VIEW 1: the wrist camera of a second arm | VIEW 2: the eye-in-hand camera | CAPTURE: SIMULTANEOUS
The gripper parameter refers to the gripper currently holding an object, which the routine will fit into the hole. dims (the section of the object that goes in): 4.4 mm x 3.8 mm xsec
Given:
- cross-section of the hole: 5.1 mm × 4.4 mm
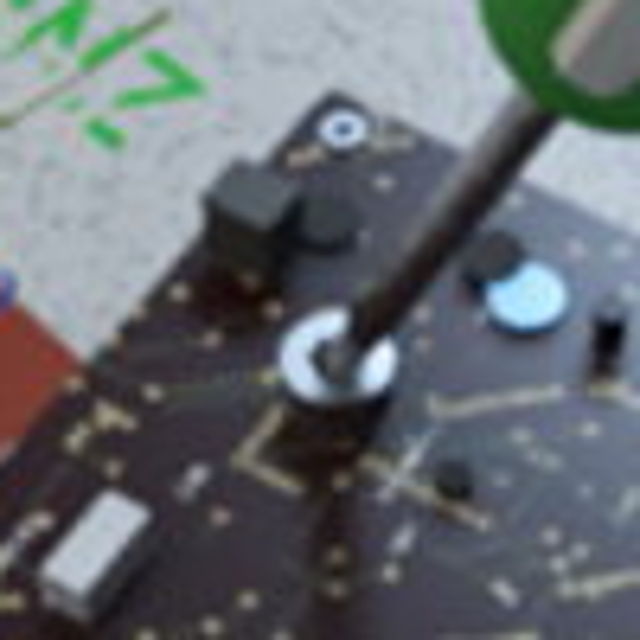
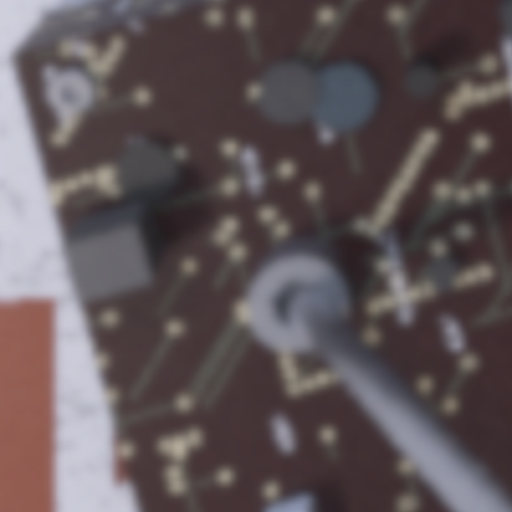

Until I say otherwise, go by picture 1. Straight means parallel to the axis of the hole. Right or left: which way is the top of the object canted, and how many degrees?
Right, 13 degrees

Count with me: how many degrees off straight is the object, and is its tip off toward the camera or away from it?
21 degrees, away from the camera.

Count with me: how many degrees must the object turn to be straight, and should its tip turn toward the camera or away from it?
21 degrees, toward the camera.

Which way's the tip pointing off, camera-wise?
Away from the camera.
